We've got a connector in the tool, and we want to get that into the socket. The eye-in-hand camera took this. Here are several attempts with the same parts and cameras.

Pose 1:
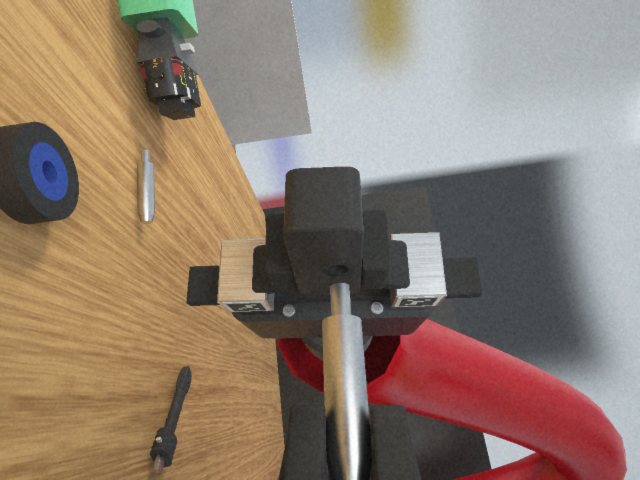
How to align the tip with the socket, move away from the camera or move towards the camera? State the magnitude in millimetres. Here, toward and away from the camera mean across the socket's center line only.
towards, 3.7 mm
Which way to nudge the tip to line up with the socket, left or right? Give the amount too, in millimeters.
left, 0.3 mm
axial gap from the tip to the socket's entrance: 2.9 mm

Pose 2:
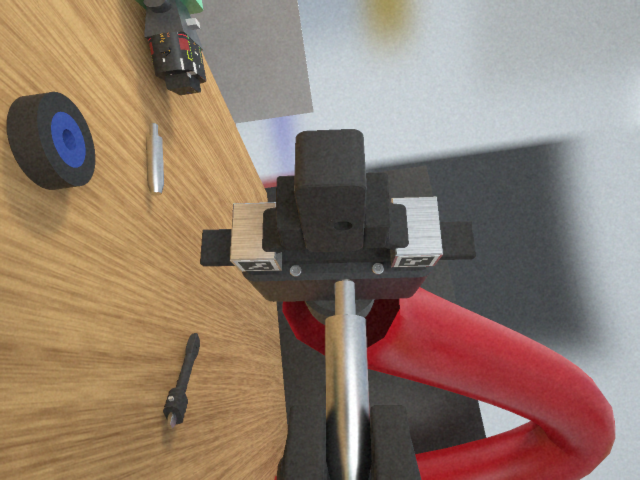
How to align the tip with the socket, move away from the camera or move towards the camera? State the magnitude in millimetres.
away, 3.8 mm
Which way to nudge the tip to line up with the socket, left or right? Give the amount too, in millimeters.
0.0 mm
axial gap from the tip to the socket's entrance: 19.3 mm

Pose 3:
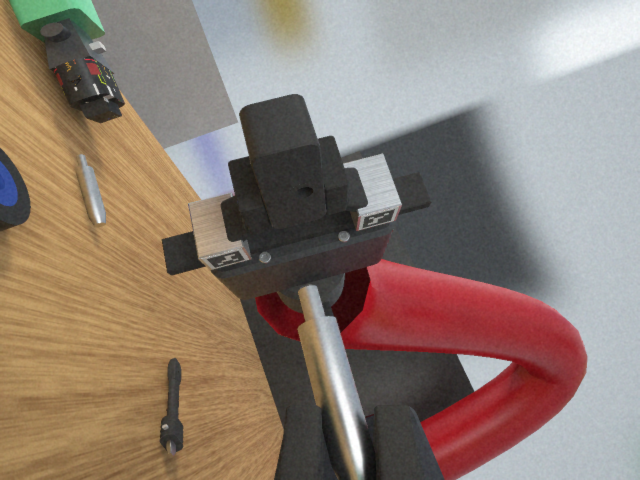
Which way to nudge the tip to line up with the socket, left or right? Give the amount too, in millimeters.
right, 6.7 mm
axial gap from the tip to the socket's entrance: 30.1 mm

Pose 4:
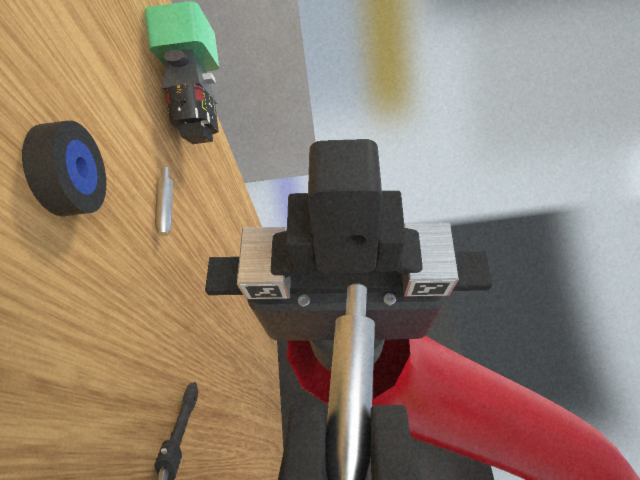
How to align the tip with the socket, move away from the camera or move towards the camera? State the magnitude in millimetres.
towards, 3.9 mm
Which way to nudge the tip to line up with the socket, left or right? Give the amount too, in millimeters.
right, 0.2 mm
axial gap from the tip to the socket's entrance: 13.0 mm

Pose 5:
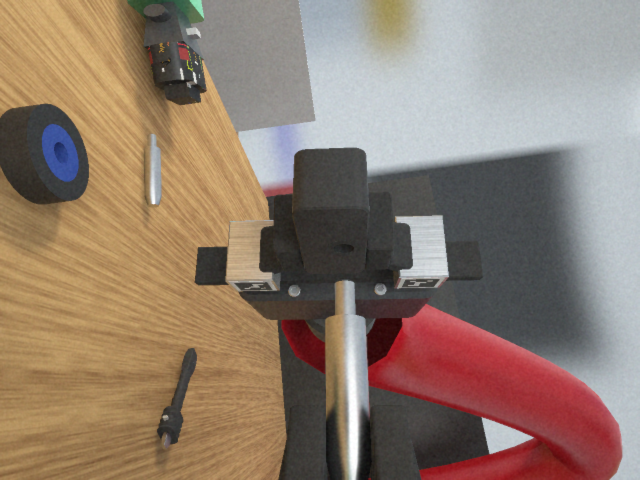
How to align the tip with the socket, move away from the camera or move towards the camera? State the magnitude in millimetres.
0.0 mm
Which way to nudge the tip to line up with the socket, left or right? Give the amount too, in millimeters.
0.0 mm
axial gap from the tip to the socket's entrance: 10.0 mm

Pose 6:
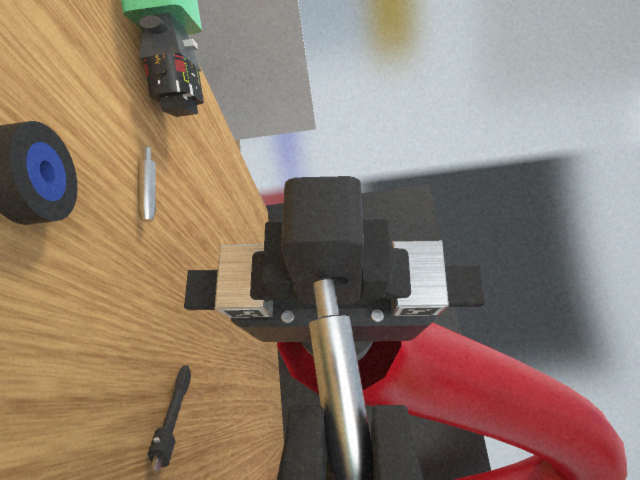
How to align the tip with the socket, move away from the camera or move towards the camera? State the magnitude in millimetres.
away, 2.1 mm
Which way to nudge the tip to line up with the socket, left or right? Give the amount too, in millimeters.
right, 3.9 mm
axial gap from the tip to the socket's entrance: 0.5 mm

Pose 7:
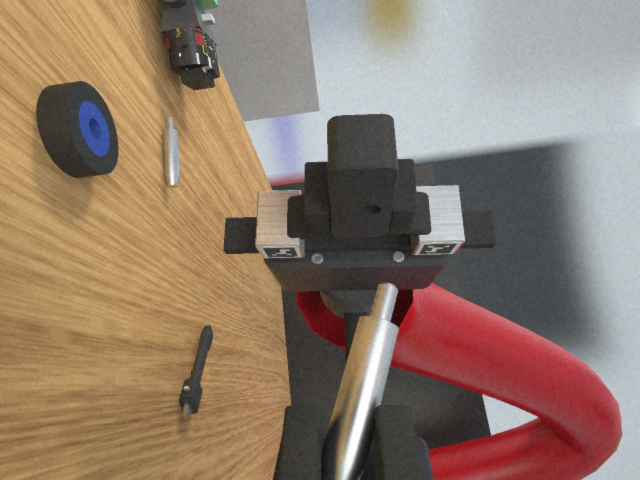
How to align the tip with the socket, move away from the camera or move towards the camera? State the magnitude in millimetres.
away, 5.4 mm
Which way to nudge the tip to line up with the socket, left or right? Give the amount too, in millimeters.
left, 3.7 mm
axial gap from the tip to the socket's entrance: 26.8 mm

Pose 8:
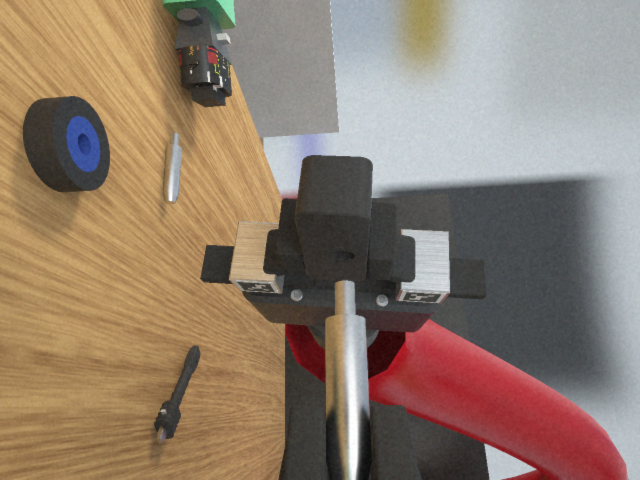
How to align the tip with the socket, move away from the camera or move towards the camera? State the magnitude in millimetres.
away, 2.0 mm
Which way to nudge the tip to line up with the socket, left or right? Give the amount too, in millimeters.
left, 0.4 mm
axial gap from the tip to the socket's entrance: 8.9 mm
